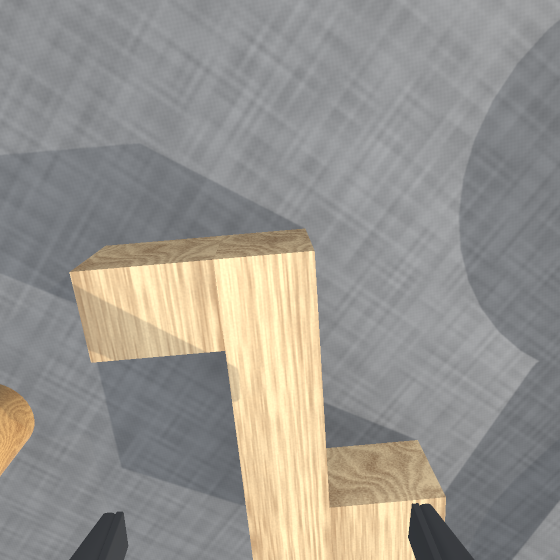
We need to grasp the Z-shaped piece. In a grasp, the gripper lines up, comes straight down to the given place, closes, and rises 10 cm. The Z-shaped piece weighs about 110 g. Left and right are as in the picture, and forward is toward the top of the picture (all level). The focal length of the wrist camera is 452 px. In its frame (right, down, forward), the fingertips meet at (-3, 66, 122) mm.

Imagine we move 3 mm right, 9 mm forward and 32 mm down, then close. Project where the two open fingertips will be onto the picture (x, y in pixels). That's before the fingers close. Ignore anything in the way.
(161, 424) and (390, 419)

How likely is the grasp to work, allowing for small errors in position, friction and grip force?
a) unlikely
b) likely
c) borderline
b
